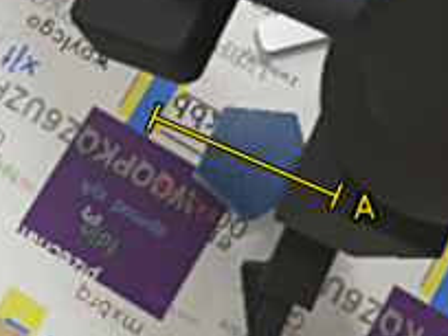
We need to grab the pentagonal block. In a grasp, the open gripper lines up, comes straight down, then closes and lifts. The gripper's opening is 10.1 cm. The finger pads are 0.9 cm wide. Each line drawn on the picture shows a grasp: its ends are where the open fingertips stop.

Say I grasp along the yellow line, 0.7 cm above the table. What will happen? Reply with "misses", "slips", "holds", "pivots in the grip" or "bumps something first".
holds
